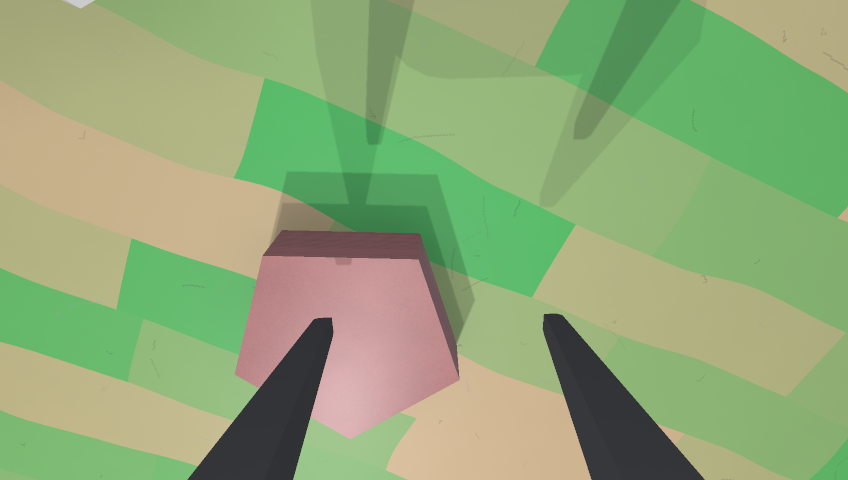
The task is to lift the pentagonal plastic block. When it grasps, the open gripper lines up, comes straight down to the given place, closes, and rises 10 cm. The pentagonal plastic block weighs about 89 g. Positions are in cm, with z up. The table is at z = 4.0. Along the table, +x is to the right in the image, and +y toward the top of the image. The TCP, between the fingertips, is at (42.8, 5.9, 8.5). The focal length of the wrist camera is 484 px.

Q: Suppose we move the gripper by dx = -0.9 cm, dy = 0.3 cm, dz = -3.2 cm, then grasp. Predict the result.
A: A finger hits the pentagonal plastic block on the way in.

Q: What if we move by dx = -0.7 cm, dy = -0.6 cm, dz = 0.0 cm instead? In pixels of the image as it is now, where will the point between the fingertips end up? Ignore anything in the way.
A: (414, 340)

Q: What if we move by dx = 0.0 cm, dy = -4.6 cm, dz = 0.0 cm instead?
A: (435, 443)

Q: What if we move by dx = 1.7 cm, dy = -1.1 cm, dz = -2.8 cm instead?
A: (485, 306)

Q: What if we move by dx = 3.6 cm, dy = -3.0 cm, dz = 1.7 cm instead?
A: (566, 450)
